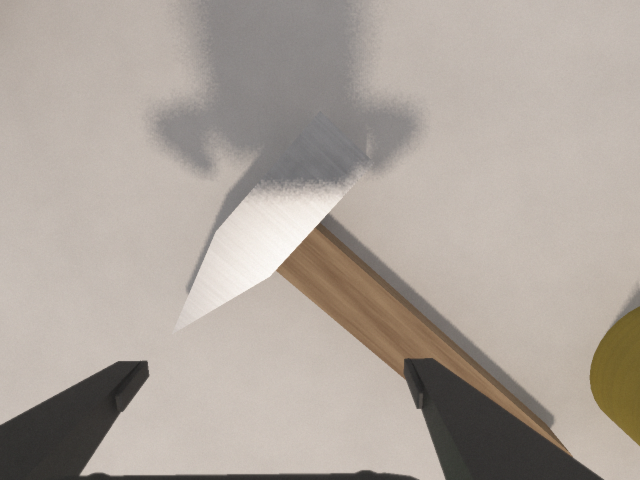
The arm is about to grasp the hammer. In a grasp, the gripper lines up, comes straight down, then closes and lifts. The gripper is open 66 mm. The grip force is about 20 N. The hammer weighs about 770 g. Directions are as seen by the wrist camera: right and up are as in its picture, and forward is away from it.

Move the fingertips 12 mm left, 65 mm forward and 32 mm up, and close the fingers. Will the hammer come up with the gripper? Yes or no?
No

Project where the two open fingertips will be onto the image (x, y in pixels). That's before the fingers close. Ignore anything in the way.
[188, 242] and [342, 241]
